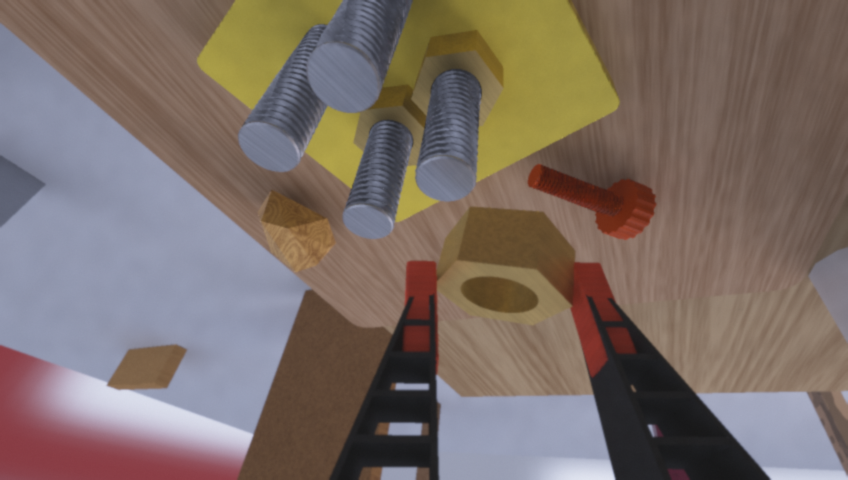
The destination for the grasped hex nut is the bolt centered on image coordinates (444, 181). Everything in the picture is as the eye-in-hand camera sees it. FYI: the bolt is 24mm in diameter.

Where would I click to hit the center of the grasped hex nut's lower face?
[507, 243]
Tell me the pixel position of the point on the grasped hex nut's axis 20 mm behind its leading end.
[498, 294]
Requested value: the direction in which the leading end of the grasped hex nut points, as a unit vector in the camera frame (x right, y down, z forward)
[0.25, -0.82, 0.52]
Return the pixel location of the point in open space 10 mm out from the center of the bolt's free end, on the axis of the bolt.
[442, 200]
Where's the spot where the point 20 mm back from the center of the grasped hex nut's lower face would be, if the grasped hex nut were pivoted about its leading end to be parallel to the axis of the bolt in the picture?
[508, 293]
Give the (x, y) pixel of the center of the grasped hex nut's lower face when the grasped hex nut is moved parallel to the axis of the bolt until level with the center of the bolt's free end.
[506, 195]
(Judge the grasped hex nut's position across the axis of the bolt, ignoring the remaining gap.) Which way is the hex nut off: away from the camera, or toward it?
away
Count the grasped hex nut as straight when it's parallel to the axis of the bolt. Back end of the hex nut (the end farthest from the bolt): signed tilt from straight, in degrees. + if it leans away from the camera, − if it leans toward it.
5°
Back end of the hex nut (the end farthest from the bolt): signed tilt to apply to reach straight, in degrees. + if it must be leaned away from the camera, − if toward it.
-5°
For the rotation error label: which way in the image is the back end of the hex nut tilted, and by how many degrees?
Left, 8°
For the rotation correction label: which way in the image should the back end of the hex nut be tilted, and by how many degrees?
Right, 8°
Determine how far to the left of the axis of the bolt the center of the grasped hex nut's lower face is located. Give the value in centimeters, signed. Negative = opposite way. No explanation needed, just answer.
-2.36
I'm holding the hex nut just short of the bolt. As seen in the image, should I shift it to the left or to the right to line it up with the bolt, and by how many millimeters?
To the left, 23.6 mm
